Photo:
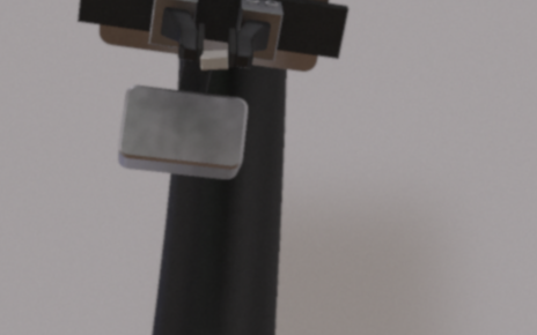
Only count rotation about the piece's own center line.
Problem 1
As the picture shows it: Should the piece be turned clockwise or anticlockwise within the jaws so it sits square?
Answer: Clockwise

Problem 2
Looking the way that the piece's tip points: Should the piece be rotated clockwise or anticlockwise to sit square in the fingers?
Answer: Anticlockwise
